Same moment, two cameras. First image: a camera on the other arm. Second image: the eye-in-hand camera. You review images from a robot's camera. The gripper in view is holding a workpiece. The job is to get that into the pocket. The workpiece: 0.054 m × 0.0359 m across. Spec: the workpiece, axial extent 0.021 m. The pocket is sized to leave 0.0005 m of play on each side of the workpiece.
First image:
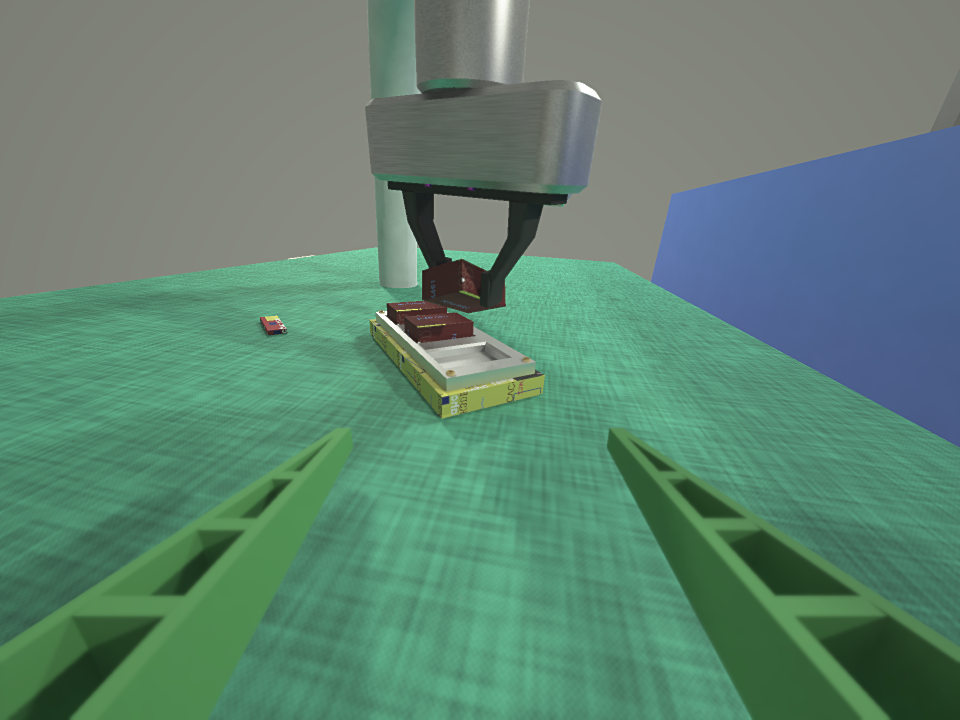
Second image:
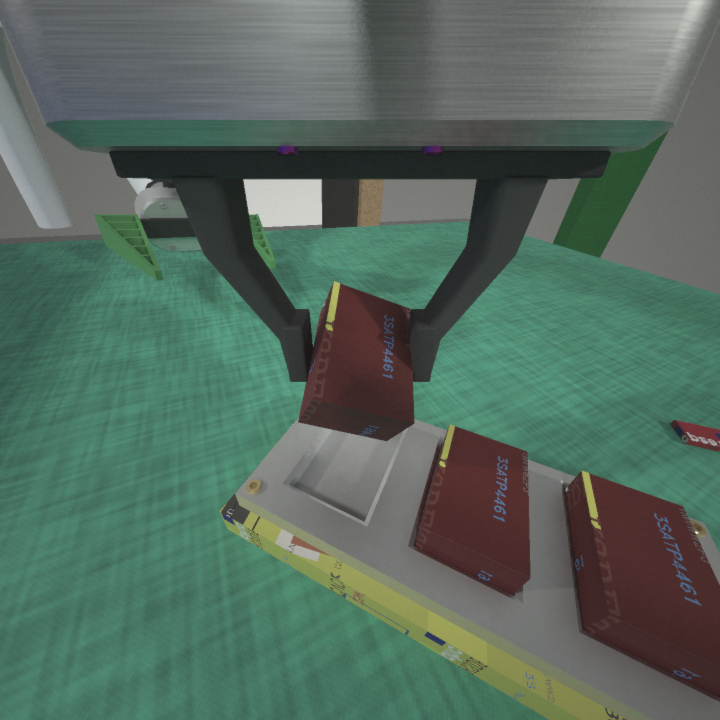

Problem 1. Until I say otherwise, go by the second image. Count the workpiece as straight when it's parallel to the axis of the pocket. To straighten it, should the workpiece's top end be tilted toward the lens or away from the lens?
Away from the lens, 19.9 degrees.
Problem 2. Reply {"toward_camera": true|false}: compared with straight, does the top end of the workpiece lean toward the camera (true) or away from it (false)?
{"toward_camera": true}
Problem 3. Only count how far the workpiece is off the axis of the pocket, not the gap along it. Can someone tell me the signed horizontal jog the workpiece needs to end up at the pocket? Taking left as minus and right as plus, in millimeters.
+3 mm
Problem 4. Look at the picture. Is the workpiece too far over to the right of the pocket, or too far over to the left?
left
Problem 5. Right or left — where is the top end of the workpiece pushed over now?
It is pushed over to the right.
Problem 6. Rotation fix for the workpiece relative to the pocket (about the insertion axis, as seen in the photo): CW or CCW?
CW
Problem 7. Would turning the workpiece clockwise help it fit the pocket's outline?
Yes.
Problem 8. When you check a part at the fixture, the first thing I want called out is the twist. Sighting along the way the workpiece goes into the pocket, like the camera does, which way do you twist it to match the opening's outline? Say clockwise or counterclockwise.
clockwise
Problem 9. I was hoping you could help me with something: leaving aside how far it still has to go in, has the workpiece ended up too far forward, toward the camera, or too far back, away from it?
back
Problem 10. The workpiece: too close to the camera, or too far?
Too far
